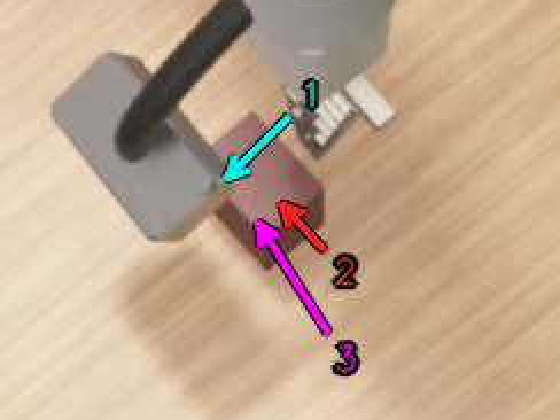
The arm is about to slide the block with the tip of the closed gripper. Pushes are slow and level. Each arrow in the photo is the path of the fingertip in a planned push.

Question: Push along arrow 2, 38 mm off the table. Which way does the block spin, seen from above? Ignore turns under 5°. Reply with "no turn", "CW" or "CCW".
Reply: no turn
